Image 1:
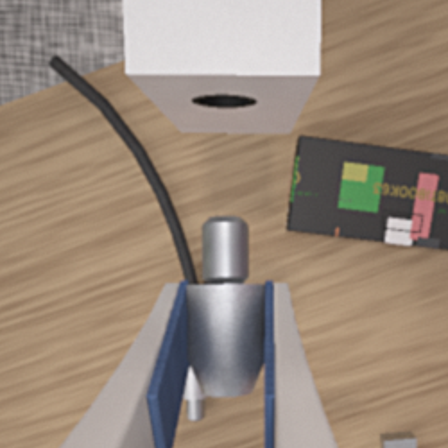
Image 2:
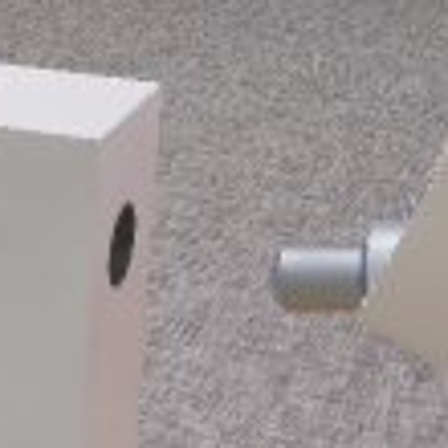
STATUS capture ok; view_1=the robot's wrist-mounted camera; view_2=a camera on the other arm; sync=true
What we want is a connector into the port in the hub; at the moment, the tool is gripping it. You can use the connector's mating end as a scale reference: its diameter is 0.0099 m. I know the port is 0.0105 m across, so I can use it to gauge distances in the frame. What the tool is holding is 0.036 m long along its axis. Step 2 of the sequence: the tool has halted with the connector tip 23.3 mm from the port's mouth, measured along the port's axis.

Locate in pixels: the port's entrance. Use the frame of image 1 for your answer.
(224, 101)
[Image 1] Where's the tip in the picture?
(225, 218)
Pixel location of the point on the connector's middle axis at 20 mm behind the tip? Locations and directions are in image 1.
(226, 313)
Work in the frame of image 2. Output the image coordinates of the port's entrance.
(122, 244)
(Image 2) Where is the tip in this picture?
(276, 276)
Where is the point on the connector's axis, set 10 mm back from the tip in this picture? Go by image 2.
(347, 277)
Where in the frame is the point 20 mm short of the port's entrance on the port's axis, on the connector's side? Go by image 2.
(254, 266)
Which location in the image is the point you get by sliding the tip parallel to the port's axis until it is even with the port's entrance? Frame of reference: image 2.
(121, 250)
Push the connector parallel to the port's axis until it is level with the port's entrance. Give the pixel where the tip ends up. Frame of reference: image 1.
(223, 102)
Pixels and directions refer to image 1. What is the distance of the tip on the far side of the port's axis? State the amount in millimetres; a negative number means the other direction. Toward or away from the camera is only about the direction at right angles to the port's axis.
0.9
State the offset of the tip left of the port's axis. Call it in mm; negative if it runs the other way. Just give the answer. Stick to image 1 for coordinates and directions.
0.2
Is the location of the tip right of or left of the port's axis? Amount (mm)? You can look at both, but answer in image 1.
0.2 mm left
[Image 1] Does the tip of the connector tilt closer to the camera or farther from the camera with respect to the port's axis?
farther
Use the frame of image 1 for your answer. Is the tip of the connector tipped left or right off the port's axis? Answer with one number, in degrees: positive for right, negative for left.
0
